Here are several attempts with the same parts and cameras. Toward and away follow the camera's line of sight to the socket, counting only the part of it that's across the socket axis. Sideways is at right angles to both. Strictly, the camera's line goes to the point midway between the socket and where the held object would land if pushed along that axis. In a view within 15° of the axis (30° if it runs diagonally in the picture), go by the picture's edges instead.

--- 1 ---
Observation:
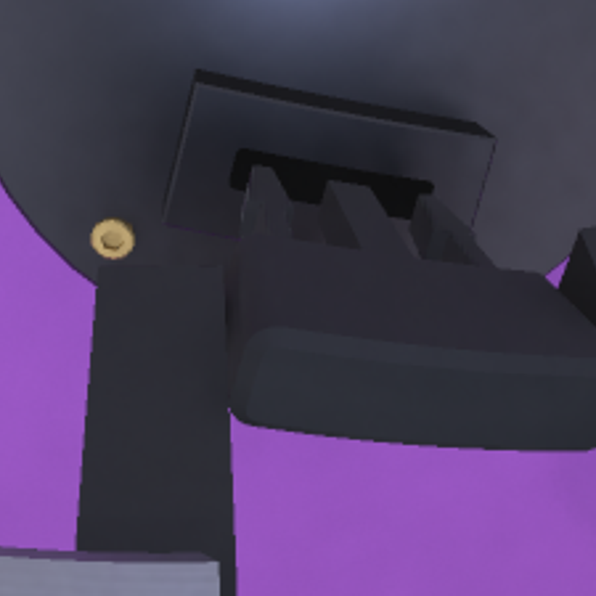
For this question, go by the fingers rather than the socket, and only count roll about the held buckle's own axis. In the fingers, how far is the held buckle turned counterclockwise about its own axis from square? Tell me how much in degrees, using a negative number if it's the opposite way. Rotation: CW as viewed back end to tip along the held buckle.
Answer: -15
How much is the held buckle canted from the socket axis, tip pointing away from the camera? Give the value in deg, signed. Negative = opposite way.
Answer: 0
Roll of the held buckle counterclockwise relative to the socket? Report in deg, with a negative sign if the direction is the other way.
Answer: 0
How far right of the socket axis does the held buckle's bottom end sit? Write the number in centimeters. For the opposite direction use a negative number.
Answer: +0.02
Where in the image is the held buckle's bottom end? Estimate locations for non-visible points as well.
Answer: [342, 201]
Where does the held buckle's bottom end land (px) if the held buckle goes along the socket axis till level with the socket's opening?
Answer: [334, 185]

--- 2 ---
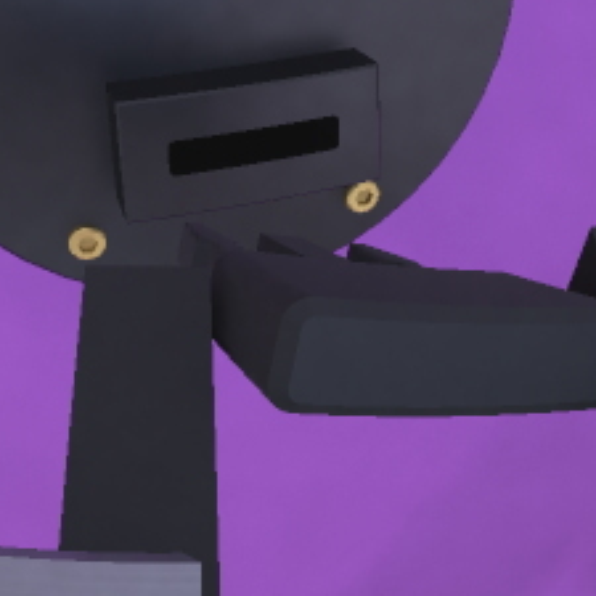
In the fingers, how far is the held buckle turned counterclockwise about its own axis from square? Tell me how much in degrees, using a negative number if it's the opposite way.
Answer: -12
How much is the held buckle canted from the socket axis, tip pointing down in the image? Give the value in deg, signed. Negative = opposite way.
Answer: +17
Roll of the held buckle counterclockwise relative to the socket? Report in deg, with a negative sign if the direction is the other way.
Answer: -18
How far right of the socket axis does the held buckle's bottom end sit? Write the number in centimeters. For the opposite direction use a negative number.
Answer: -0.55
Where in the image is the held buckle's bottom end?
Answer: [275, 255]
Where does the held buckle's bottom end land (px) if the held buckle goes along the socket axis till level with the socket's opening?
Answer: [215, 167]

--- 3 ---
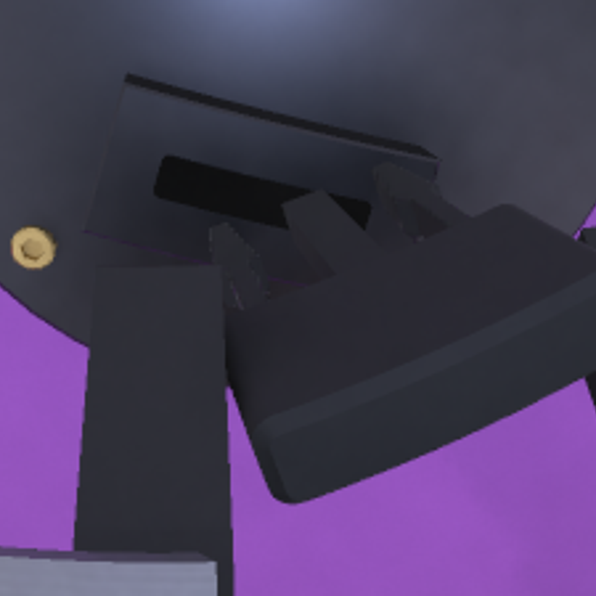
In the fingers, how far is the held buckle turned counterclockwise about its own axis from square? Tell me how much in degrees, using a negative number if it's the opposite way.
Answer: +16
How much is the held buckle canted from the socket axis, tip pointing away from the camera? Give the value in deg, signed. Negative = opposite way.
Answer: -4
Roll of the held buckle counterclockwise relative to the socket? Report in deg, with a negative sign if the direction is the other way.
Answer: +34
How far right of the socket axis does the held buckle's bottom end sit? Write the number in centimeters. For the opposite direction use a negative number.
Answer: +0.36
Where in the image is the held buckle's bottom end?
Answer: [306, 214]
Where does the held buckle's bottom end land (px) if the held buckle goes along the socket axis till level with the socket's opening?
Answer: [305, 211]

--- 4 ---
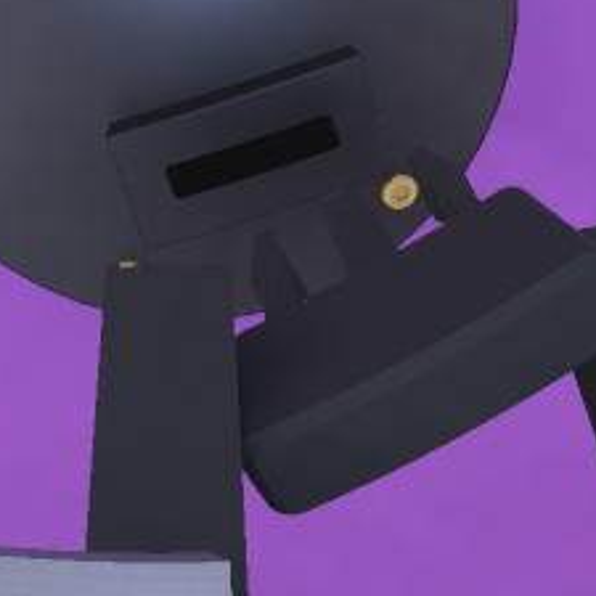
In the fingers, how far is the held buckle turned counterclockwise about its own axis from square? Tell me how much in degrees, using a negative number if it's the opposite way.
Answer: +27
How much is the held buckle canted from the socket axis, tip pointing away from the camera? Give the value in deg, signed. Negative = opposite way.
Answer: +3
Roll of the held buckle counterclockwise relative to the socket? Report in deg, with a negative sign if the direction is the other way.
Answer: +10
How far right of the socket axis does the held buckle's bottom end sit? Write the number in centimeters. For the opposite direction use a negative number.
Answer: +0.85
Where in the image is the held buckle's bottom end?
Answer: [347, 210]
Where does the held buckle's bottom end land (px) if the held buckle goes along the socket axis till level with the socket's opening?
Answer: [316, 149]

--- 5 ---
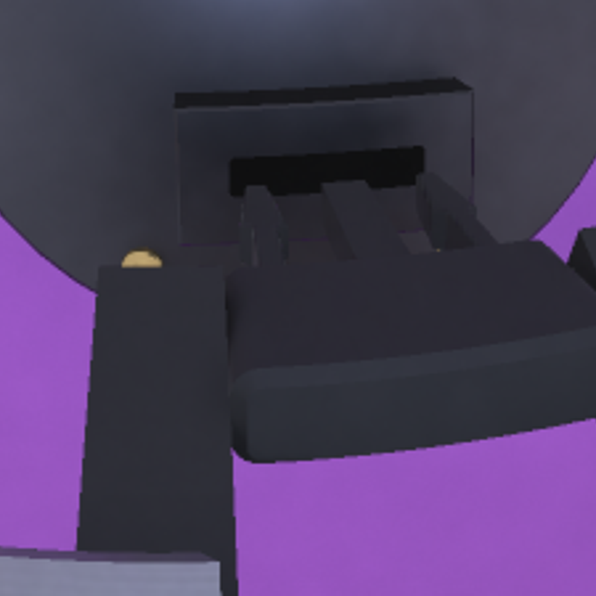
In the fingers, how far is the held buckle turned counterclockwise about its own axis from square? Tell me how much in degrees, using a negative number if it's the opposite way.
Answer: 0
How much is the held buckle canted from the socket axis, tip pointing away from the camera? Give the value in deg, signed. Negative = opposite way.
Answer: 0
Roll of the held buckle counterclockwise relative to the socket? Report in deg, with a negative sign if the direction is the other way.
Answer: 0
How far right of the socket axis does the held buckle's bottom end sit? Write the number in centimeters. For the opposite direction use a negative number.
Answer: 0.00
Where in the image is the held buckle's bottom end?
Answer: [342, 200]
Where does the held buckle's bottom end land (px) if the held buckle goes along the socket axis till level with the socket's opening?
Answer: [328, 172]

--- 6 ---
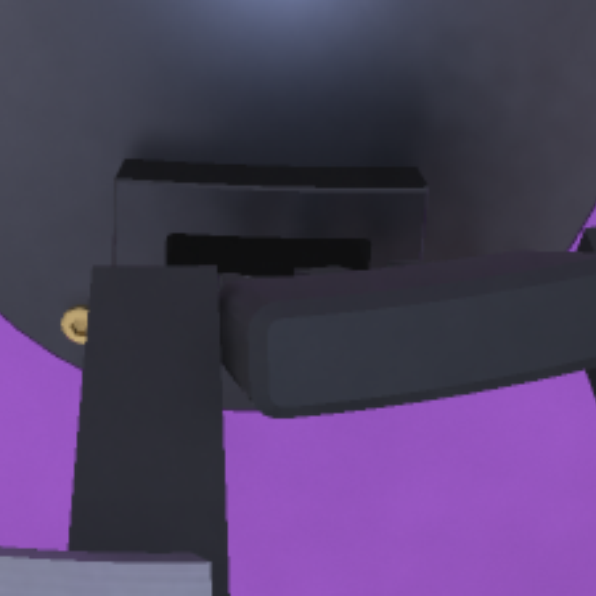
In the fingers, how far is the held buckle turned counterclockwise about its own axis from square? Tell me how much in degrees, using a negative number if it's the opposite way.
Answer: 0
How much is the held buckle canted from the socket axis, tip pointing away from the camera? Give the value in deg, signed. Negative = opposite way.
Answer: +18
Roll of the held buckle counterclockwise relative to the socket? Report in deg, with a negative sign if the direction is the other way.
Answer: +4
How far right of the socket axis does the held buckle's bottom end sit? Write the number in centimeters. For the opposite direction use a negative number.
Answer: +0.49
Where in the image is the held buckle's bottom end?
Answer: [314, 288]
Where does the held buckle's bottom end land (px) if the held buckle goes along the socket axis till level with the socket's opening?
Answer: [311, 260]

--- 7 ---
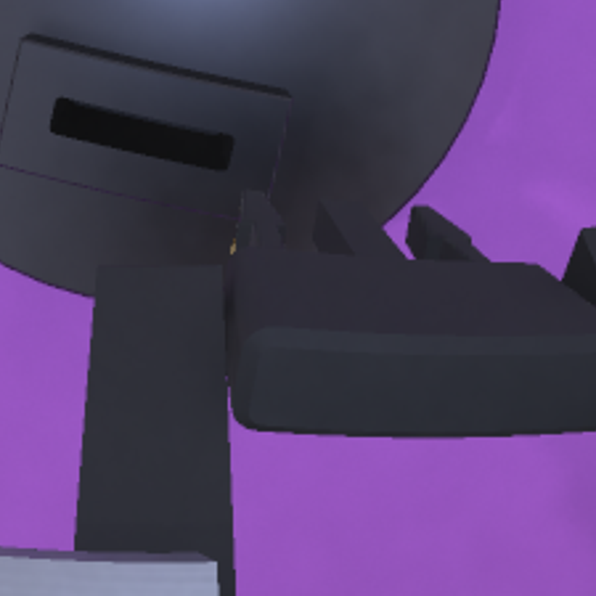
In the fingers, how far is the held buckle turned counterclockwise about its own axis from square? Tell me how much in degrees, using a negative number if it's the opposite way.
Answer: -10
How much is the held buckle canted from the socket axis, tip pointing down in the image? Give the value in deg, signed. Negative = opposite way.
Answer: +1
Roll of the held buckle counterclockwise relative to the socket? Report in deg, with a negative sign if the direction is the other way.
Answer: +4
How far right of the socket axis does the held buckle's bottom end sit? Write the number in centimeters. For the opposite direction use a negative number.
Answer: +2.19
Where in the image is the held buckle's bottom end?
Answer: [335, 219]
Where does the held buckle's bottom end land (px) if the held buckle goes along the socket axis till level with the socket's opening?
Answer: [309, 175]
